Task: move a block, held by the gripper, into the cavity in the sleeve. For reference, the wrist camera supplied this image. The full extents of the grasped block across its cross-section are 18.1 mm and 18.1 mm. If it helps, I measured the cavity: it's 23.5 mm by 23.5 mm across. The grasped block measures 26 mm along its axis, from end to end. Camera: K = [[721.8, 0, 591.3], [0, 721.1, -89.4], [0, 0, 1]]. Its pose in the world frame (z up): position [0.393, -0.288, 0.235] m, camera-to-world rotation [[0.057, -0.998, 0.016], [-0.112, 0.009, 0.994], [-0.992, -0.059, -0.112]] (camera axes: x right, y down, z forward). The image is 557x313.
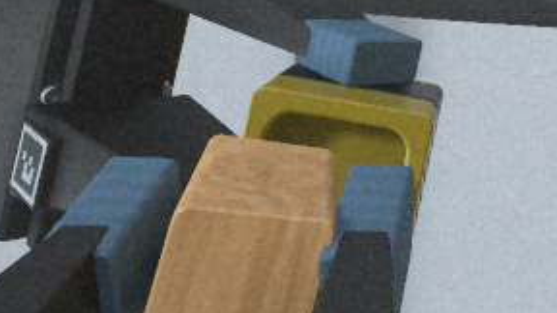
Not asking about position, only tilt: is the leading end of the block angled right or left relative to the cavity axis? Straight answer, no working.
Left
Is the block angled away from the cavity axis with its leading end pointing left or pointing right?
Left
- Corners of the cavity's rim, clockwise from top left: (270, 109), (410, 133), (381, 268), (240, 247)
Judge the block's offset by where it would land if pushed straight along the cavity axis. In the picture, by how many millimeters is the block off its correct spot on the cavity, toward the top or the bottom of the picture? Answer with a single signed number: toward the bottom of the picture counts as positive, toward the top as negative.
-3.9 mm
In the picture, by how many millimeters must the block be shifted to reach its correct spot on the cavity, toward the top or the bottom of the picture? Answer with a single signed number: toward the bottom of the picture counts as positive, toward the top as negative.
+3.9 mm
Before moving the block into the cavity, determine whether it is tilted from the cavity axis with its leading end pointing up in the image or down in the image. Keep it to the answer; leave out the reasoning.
Up
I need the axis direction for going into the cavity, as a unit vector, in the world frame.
[0.00, 1.00, 0.01]
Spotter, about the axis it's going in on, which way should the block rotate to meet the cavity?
Counterclockwise
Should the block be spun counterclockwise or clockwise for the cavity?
Counterclockwise
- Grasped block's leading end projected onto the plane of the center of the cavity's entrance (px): (287, 168)
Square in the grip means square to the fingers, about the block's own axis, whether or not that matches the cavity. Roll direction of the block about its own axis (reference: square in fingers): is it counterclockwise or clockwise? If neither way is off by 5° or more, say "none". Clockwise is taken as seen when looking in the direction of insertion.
Clockwise
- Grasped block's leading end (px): (259, 200)
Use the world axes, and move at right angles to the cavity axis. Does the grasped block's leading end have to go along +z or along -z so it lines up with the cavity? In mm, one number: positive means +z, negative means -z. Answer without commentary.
-6.6
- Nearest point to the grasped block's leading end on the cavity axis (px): (304, 224)
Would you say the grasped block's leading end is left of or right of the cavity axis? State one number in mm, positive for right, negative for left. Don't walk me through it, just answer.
-6.4
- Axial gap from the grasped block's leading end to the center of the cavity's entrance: 14.0 mm
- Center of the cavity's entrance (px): (326, 189)
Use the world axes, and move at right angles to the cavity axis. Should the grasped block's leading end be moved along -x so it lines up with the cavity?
Yes
